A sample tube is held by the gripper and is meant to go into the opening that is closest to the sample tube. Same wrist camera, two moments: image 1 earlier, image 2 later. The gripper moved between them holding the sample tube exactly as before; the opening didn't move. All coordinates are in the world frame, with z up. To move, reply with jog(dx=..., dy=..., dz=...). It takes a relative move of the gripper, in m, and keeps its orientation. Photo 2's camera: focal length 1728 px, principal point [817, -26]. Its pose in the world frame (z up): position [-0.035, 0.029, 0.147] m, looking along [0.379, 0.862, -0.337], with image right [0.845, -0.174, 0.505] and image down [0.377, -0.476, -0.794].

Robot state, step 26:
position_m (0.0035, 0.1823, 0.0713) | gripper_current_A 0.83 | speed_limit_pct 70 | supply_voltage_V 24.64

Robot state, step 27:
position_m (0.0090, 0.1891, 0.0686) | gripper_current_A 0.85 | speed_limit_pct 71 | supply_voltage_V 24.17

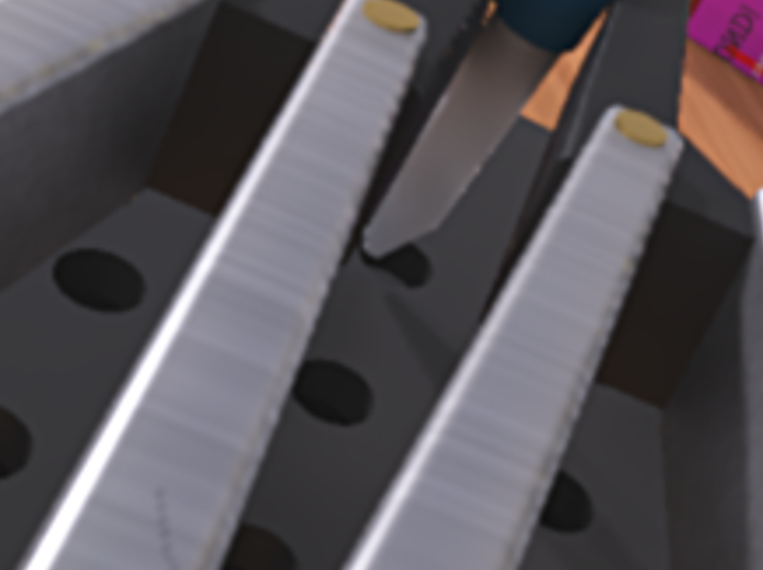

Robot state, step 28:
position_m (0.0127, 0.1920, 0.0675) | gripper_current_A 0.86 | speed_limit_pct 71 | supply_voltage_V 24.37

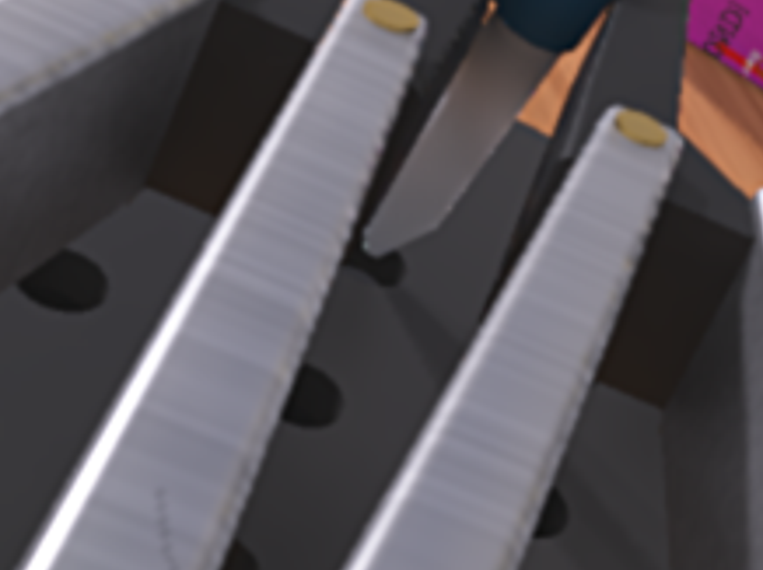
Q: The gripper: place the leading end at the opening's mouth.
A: jog(dx=0.0001, dy=0.0000, dz=-0.0014)
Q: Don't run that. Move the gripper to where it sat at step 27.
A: jog(dx=-0.0037, dy=-0.0029, dz=0.0011)
